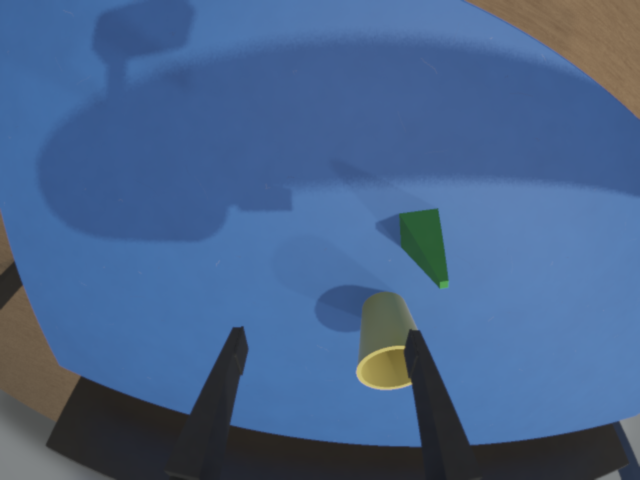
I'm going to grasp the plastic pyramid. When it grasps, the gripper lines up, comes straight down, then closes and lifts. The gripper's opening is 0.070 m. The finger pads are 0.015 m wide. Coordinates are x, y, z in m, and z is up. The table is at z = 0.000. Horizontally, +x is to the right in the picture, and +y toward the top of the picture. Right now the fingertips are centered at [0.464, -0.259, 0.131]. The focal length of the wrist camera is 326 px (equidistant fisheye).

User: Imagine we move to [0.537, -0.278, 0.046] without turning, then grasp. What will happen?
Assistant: It's held firmly, and lifts cleanly.

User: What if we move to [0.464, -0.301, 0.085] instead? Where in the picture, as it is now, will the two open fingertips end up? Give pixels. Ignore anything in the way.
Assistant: [270, 327] and [382, 329]

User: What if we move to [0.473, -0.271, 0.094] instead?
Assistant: [280, 302] and [408, 304]

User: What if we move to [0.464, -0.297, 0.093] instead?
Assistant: [267, 332] and [384, 334]

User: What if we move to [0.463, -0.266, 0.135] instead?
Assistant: [245, 354] and [403, 357]
